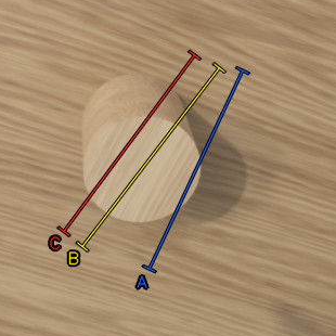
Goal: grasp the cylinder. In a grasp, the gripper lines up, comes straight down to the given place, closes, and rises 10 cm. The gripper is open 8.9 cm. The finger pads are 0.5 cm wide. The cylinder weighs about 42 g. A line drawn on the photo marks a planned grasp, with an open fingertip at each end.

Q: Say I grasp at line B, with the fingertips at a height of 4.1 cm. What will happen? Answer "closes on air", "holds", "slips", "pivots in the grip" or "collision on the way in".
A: holds
